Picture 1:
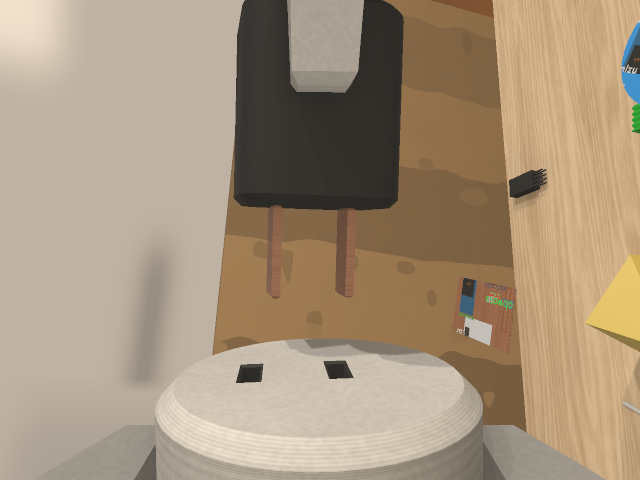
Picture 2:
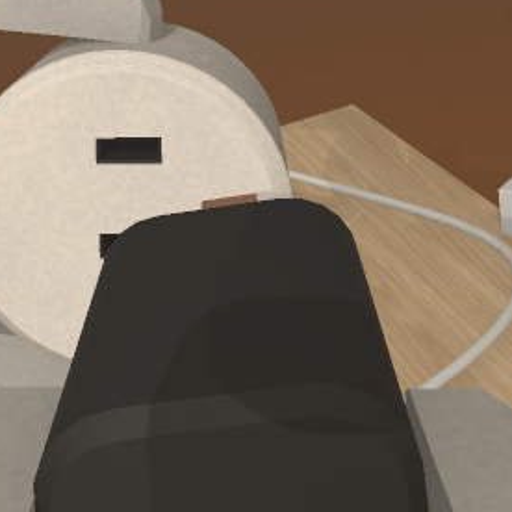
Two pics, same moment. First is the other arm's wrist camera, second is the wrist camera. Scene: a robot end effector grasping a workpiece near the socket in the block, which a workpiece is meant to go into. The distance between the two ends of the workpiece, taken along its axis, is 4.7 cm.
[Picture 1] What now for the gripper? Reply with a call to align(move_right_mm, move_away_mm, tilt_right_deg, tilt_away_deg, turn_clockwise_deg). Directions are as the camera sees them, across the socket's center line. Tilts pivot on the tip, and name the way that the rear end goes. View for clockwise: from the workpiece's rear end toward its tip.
align(-2.5, -13.8, -2, 0, 9)

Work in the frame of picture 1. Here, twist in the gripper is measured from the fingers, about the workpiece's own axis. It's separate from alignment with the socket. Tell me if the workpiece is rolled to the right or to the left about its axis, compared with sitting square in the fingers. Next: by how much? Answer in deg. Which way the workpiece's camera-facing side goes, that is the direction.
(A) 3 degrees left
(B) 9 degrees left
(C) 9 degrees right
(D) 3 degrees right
C
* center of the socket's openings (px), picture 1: (294, 370)
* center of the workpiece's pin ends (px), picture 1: (309, 295)
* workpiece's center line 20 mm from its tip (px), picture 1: (312, 180)
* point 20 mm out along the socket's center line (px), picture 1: (292, 233)
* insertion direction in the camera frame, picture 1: [0.01, 1.00, 0.04]
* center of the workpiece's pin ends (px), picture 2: (238, 252)
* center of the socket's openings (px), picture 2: (130, 199)
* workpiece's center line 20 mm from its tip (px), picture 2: (239, 348)
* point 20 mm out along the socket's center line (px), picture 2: (106, 268)
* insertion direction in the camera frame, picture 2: [0.03, -0.20, 0.98]
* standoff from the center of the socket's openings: 8.8 mm
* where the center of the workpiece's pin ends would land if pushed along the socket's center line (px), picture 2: (238, 223)
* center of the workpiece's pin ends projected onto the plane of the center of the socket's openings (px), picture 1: (309, 345)
